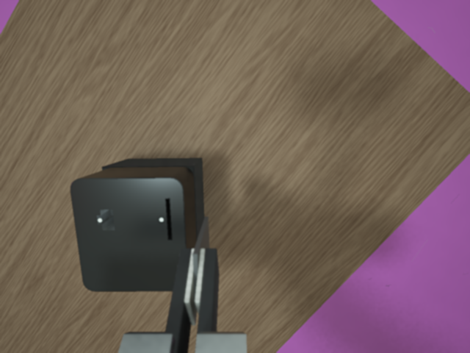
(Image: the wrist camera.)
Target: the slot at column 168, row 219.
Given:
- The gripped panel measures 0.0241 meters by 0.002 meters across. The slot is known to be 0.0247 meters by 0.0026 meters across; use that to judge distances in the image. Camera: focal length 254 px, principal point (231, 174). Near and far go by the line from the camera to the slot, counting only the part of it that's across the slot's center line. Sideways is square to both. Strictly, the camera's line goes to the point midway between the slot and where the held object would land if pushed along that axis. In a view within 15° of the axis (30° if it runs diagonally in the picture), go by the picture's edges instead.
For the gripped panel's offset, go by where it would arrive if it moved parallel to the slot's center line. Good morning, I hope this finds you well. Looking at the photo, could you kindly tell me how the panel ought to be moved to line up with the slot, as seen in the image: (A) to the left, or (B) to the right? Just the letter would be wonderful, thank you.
A
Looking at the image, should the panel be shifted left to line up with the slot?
Yes
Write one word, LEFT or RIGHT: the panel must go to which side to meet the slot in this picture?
LEFT
